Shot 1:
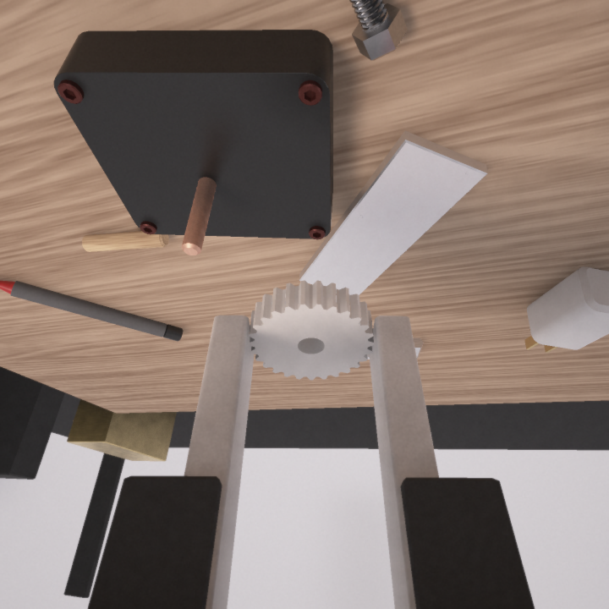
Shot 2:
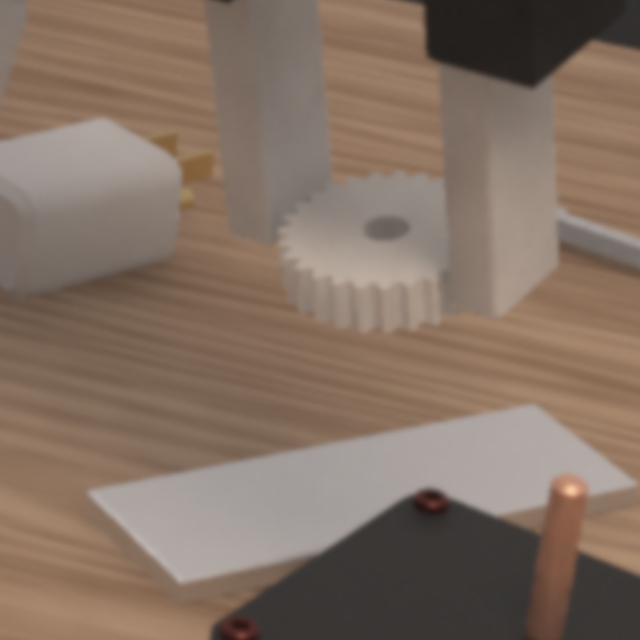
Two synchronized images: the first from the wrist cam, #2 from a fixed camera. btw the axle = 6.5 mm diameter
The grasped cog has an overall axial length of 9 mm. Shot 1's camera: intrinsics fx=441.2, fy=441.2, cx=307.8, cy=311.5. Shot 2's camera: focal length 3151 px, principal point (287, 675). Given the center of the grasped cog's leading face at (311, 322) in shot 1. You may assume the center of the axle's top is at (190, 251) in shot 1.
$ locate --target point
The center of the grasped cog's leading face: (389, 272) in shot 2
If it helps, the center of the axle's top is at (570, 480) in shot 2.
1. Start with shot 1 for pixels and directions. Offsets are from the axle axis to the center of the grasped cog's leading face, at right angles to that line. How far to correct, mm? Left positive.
41.2 mm
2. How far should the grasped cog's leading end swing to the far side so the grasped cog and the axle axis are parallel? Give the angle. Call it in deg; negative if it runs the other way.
-13
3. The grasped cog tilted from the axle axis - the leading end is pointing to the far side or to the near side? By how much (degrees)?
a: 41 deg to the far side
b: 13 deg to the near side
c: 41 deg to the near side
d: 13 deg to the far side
d
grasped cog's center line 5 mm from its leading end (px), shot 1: (311, 335)
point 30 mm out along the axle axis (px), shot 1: (170, 333)
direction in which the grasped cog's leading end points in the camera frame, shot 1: [0.01, -0.75, 0.66]
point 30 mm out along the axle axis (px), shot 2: (599, 319)
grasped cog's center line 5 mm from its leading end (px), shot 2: (387, 247)
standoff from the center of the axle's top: 22.9 mm
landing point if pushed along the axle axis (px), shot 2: (372, 391)
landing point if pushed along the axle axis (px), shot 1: (316, 261)
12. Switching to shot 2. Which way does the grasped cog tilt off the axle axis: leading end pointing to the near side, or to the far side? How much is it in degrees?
far side, 9 deg
